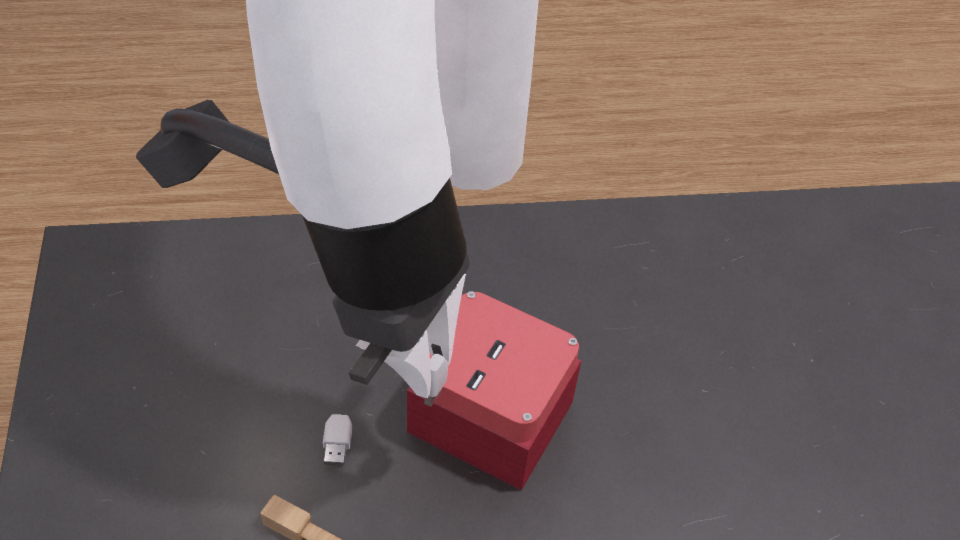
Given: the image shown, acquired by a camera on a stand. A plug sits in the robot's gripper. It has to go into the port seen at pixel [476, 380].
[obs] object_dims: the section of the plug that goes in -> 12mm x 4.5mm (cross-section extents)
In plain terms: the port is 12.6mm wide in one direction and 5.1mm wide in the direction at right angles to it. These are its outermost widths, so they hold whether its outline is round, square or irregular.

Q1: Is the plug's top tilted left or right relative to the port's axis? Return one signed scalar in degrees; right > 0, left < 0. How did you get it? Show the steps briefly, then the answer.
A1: Lower end at (432, 397)
30 mm back along its center line: (435, 365)
If it were straight, that would be at (433, 367)
The difference has a component of 1.4 px right
At about 1.87 px/mm, that's 1.4 / 1.87 = 0.7 mm
Its top leans asin(0.7 / 30) = 1° that way, so its lower end points left
Answer: 1

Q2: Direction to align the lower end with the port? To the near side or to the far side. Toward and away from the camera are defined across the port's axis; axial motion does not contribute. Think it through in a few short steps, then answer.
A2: Lower end at (432, 397), port at (476, 380)
Gap along the axis ≈ 8.2 mm
Pushed straight in, it lands at (432, 405)
Its miss has a component of 28.1 px to the near side
Scale that way ≈ 1.49 px/mm
Offset = 28.1 / 1.49 = 18.9 mm
Answer: far side

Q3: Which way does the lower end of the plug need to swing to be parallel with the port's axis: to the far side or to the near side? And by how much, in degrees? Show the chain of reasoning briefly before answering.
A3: If it were straight, the plug would be seen about 33° from end-on
It's seen about 36° from end-on
Its top leans 36 - 33 = 3° to the far side, so its lower end points to the near side
Answer: far side, 3 degrees

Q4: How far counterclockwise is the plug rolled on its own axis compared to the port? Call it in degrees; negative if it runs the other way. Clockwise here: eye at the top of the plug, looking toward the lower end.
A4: 1

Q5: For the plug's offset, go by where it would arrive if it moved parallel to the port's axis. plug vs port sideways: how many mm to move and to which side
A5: 23.8 mm, right

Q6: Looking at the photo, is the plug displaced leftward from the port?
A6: Yes
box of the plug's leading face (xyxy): [423, 388, 441, 407]
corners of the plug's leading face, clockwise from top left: (434, 388), (441, 391), (431, 407), (423, 403)
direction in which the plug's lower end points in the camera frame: [-0.08, 0.67, 0.74]
